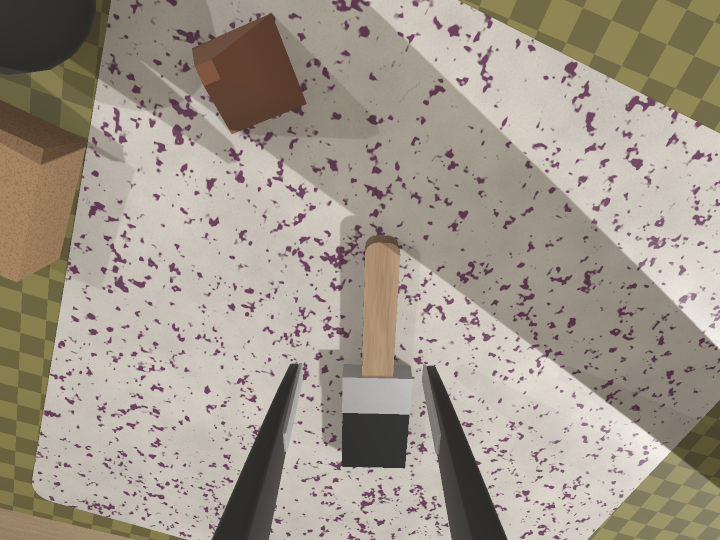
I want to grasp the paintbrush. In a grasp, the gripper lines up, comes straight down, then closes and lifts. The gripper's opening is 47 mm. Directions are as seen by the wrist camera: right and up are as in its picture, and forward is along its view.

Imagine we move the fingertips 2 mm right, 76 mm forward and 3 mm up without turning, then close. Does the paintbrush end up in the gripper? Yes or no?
Yes

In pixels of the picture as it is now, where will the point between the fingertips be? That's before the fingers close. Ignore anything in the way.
(365, 335)

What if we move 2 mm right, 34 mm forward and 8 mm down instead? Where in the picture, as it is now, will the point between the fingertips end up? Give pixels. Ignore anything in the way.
(366, 371)

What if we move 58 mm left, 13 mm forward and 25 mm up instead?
(226, 305)
